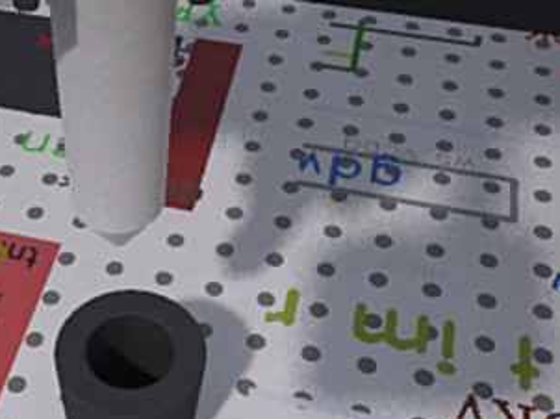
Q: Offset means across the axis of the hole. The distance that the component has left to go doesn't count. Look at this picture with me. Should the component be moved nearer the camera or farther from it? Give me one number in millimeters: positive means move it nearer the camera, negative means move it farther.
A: +4.0 mm
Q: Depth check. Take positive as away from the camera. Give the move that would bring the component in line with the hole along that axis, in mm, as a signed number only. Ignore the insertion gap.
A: -4.0
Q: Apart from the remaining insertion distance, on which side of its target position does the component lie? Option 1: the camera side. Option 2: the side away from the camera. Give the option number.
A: 2
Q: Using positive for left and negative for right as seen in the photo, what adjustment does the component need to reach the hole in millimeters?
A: -1.7 mm
